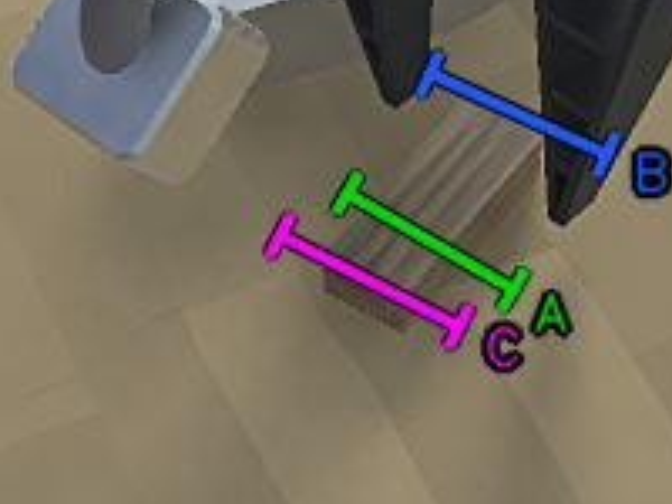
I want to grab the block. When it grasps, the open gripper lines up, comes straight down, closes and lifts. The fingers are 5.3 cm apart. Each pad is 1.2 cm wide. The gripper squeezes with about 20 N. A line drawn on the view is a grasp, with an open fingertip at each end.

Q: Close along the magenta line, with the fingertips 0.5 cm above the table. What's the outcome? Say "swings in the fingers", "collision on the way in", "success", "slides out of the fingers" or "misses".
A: success
